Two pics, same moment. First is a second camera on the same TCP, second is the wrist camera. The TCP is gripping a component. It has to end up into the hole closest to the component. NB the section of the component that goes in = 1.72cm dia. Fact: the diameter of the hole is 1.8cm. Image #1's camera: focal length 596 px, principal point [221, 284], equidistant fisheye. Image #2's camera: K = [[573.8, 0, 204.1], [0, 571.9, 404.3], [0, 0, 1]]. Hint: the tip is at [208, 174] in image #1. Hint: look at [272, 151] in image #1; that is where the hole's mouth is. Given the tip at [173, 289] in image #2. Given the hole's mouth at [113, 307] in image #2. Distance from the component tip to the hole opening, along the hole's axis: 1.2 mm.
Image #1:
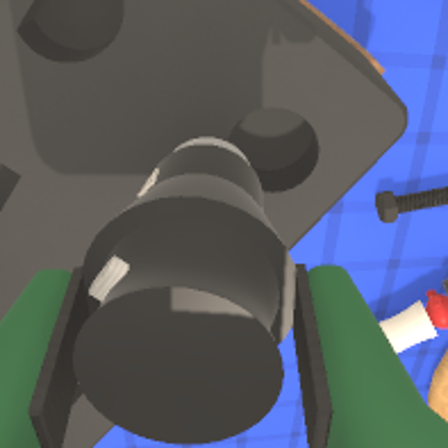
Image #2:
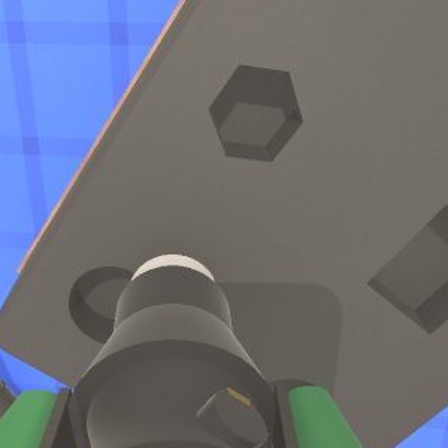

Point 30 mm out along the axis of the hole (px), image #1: [284, 229]
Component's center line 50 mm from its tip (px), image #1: [182, 337]
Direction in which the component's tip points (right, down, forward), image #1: [0.05, -0.56, 0.83]
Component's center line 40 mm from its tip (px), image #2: [173, 422]
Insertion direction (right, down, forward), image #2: [-0.02, -0.61, 0.79]
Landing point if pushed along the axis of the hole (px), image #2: [173, 286]
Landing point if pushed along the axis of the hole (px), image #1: [208, 171]
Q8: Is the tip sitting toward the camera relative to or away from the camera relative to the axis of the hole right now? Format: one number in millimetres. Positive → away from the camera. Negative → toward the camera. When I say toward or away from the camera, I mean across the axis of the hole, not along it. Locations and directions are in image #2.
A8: -6.8
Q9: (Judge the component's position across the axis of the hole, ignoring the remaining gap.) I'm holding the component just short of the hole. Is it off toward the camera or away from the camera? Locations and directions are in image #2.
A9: It's off toward the camera.
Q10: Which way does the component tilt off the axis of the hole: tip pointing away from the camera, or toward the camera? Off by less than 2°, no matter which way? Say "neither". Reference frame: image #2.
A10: neither
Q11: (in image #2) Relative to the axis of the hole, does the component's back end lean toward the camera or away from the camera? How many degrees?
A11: Away, 1°
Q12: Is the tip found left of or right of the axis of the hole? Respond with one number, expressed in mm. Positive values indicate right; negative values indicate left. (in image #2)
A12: +11.2
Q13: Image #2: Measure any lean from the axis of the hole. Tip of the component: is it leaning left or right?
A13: Left.
